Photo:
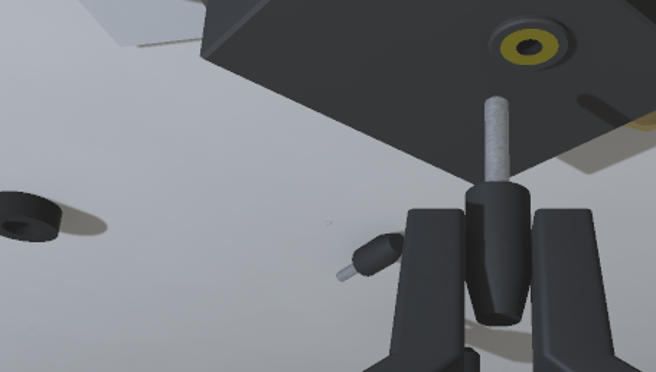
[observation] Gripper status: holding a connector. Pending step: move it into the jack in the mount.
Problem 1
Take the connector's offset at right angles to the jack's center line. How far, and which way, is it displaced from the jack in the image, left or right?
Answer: 5.9 mm left
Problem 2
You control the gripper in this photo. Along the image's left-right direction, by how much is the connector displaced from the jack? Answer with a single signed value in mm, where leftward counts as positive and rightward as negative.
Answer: +5.9 mm
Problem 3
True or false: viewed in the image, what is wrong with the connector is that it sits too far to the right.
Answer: False
